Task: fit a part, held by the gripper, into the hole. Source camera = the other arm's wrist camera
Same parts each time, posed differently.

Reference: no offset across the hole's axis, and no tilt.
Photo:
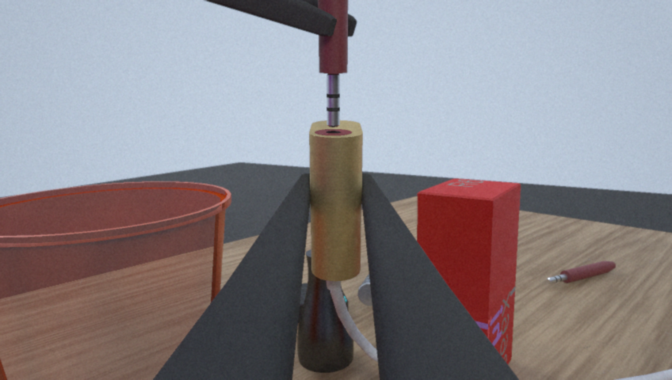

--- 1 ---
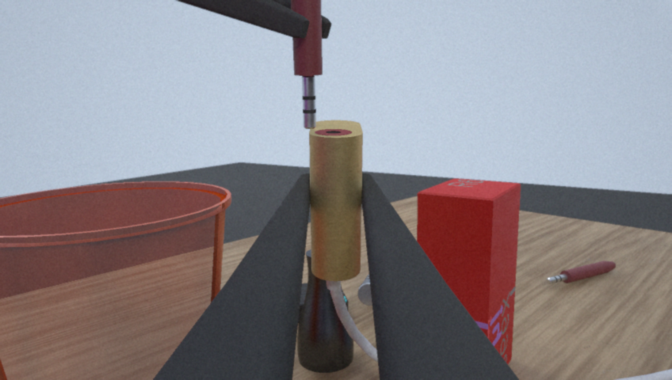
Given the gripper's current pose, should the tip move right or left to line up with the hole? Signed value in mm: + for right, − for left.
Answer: +6
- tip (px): (309, 128)
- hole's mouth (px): (333, 132)
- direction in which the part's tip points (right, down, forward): [0.01, 0.95, 0.32]
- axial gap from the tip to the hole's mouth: 1 mm

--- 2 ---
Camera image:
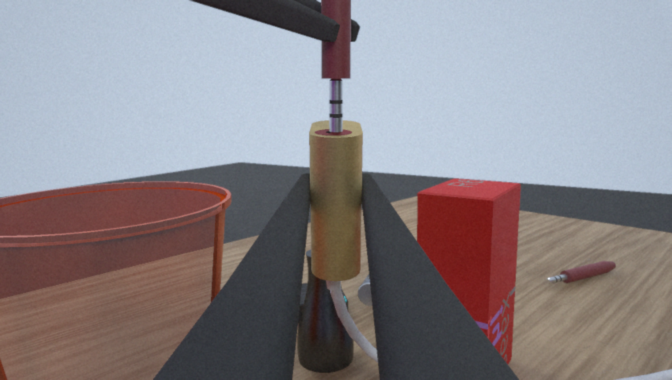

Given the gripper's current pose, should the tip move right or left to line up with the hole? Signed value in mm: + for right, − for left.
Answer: -1
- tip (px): (335, 133)
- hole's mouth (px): (333, 132)
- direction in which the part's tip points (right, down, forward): [0.00, 0.97, 0.24]
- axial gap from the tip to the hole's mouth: 0 mm

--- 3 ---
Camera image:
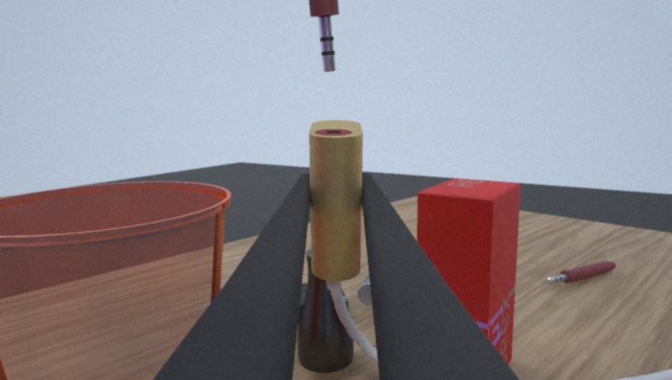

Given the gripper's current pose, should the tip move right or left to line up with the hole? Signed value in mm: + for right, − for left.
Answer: +1
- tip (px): (329, 71)
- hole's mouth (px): (333, 132)
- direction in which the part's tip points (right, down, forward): [0.09, 0.95, 0.28]
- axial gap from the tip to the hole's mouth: 16 mm

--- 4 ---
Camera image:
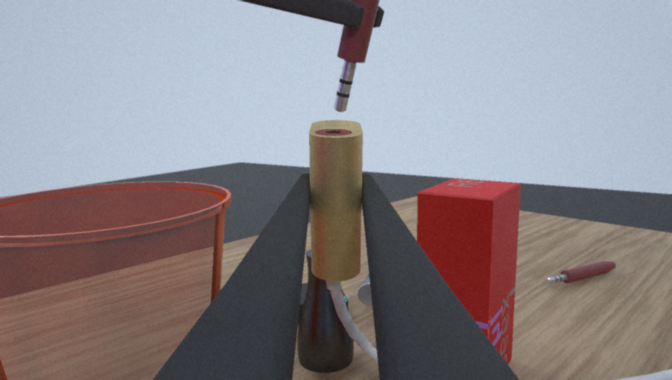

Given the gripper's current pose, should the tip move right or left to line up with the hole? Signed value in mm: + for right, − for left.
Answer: -2
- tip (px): (339, 110)
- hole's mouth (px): (333, 132)
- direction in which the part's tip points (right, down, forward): [-0.21, 0.88, 0.42]
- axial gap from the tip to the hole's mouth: 5 mm
